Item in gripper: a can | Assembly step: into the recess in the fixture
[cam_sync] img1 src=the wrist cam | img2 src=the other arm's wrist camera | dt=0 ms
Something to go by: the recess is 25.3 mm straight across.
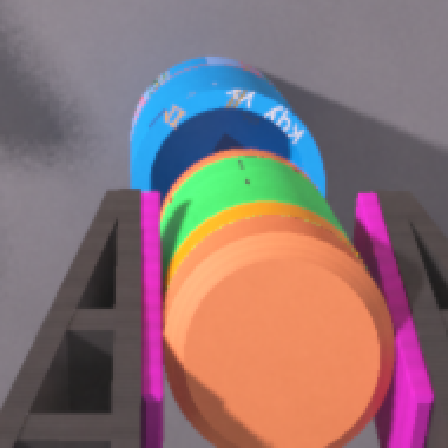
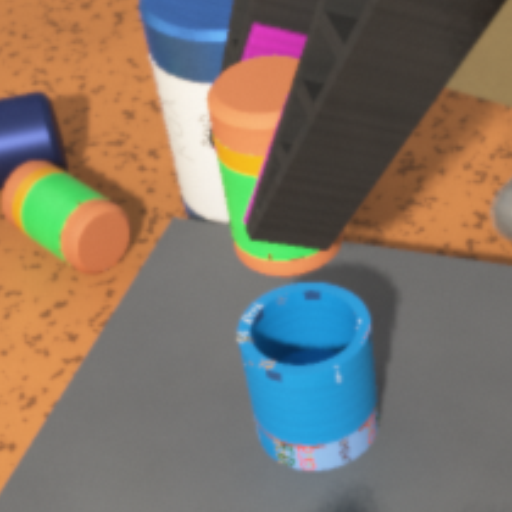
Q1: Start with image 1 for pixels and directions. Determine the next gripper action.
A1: It's lined up and straight, so push it straight in.
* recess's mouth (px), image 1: [227, 186]
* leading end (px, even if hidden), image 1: [243, 231]
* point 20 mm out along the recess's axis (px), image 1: [240, 225]
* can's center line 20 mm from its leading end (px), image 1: [259, 285]
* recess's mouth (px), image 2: [303, 326]
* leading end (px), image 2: [290, 246]
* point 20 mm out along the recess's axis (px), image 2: [294, 260]
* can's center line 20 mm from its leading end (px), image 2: [278, 168]
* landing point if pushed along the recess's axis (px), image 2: [302, 327]
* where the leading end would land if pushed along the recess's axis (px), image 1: [227, 184]

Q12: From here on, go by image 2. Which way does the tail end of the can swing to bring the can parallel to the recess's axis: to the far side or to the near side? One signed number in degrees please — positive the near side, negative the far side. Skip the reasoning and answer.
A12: 0
